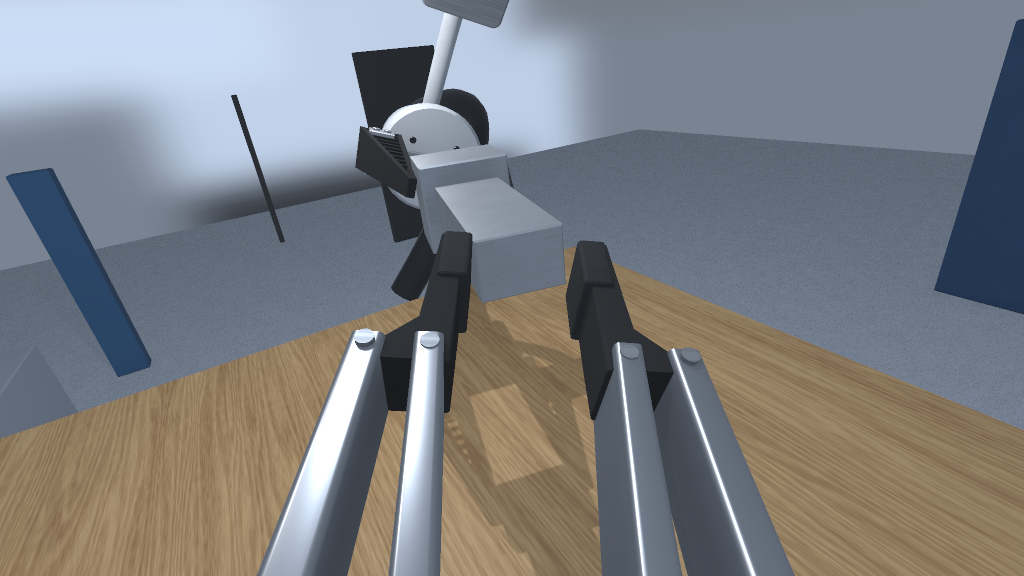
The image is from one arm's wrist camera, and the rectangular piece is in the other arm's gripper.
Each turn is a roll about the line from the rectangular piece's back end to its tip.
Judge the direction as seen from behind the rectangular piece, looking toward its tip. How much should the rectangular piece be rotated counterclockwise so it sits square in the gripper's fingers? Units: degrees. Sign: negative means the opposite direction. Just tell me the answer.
+20
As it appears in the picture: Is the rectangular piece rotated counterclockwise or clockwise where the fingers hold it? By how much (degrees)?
20° counterclockwise
